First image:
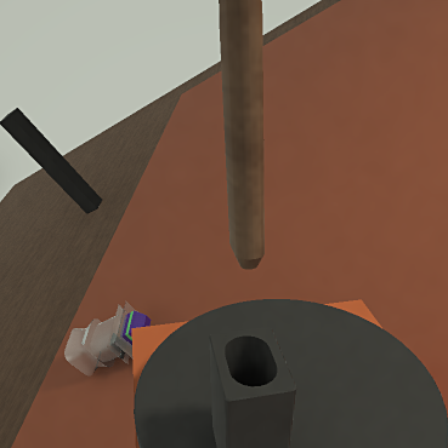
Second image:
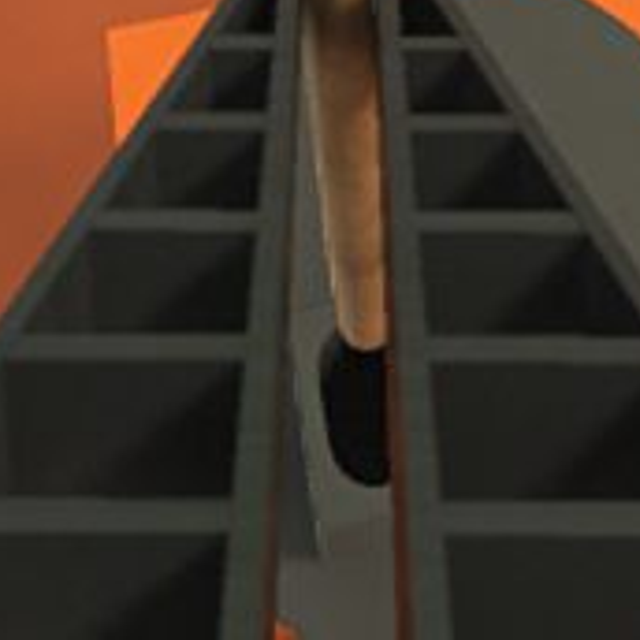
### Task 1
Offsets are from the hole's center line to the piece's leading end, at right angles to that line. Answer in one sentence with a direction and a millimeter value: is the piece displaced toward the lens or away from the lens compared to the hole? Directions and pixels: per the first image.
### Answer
It is displaced 6 mm away from the lens.
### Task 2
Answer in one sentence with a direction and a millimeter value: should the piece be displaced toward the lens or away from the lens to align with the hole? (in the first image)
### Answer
It should be displaced 6 mm toward the lens.
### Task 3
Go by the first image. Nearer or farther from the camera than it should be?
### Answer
farther
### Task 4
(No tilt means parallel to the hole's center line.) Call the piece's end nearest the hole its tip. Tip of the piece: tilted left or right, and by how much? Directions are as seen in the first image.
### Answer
Right by 2.8°
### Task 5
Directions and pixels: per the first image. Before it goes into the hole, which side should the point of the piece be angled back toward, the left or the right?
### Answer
It should be angled back toward the left.
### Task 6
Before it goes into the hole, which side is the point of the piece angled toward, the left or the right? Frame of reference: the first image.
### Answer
It's angled toward the right.
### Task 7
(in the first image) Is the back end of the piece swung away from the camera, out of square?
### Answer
Yes
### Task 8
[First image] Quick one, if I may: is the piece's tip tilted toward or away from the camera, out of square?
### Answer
Toward
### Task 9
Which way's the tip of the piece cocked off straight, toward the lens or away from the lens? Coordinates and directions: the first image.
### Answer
Toward
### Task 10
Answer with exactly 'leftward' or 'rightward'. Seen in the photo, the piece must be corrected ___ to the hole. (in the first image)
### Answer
rightward
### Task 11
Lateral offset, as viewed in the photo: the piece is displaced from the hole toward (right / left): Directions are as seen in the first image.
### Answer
Left
